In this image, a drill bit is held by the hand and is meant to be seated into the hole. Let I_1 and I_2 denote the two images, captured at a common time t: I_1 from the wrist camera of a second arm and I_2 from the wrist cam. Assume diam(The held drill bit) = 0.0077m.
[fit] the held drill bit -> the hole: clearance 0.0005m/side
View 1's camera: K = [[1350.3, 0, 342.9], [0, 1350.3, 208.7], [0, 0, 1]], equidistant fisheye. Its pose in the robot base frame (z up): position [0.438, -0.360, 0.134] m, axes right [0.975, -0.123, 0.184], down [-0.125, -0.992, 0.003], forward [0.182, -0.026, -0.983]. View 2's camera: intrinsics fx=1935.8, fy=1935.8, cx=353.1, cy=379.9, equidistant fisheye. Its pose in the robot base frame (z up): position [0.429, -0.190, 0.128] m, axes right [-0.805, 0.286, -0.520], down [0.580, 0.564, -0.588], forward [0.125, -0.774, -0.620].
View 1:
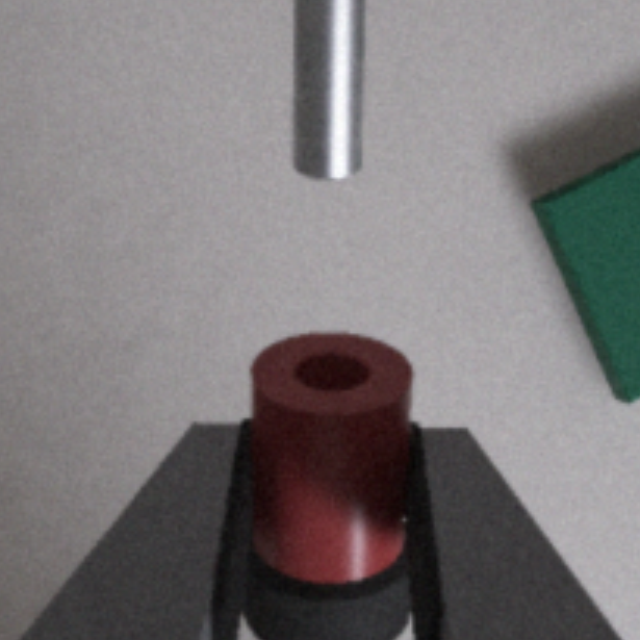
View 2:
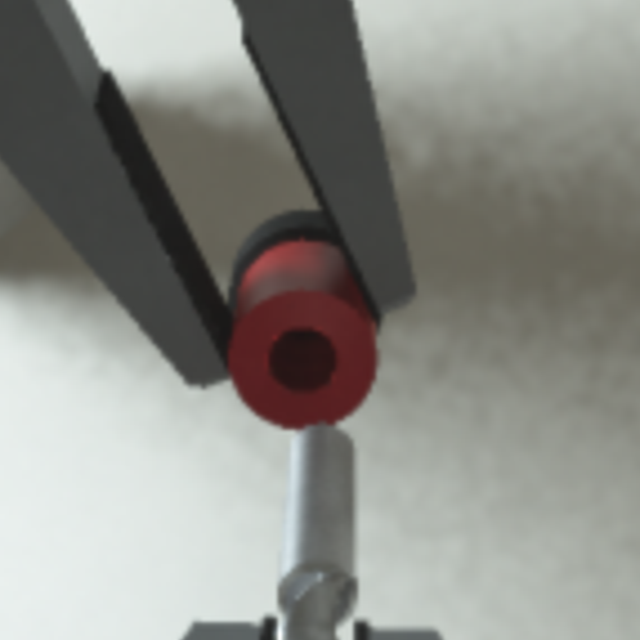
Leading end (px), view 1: (326, 170)
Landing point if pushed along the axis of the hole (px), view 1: (323, 352)
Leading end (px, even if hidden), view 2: (322, 453)
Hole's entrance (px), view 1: (331, 370)
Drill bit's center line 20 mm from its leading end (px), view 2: (320, 518)

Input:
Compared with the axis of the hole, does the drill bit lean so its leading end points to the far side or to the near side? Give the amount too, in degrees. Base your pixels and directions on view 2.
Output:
1° to the far side
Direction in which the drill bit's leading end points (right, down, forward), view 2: [0.00, -0.31, 0.95]
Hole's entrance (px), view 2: (302, 361)
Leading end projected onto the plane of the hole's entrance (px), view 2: (323, 387)
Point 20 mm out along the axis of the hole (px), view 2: (299, 415)

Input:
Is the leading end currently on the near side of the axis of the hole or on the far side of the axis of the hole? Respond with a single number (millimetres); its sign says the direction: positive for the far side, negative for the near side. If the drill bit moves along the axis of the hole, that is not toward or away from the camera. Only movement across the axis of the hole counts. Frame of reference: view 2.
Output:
3.3
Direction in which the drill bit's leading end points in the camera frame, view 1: [-0.02, 0.91, 0.41]
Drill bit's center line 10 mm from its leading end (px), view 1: (328, 85)

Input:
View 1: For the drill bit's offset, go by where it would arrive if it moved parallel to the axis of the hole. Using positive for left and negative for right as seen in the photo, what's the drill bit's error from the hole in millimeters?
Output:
+1.0 mm

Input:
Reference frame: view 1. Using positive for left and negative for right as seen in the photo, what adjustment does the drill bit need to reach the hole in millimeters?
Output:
-1.0 mm
